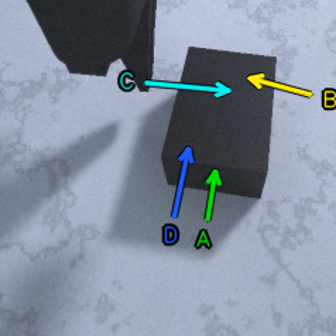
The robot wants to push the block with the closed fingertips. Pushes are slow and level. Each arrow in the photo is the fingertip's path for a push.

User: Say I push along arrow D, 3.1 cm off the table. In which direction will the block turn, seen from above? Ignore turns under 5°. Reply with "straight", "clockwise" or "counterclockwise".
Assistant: clockwise
